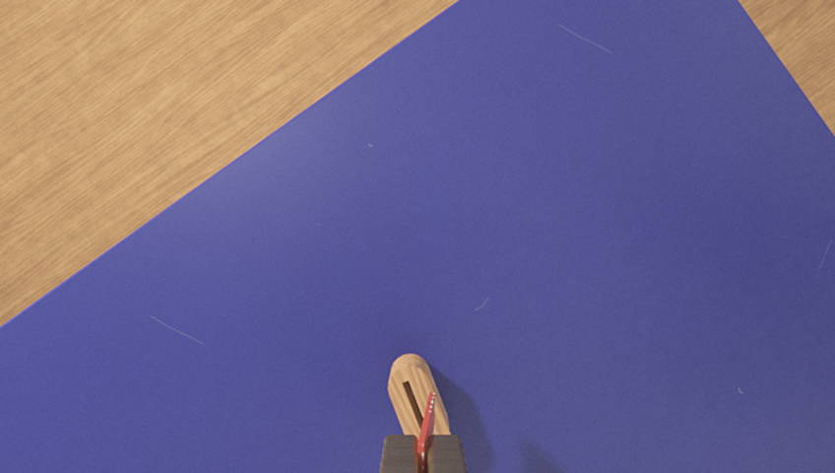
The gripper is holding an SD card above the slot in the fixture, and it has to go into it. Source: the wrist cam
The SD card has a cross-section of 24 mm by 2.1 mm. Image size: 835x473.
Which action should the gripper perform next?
Tilt the SD card's rear end 9 degrees right and 2 degrees toward the camera, pivoting on its leading end. Twist it 21 degrees counterclockwise, as seen from its rear end. Shift the SD card 7 mm left and 2 mm away from the camera. Then slide it straight in.

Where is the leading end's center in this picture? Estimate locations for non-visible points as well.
(432, 420)

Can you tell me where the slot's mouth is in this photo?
(415, 407)

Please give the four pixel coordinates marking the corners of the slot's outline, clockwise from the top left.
(401, 382), (408, 380), (428, 431), (421, 433)

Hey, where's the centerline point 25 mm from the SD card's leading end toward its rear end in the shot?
(424, 464)

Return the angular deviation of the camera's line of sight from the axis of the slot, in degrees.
27 degrees

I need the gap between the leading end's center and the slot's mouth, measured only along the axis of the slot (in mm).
16 mm

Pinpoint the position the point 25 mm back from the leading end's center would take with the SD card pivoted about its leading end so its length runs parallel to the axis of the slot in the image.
(435, 461)

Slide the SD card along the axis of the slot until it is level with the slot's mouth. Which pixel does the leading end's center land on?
(430, 401)
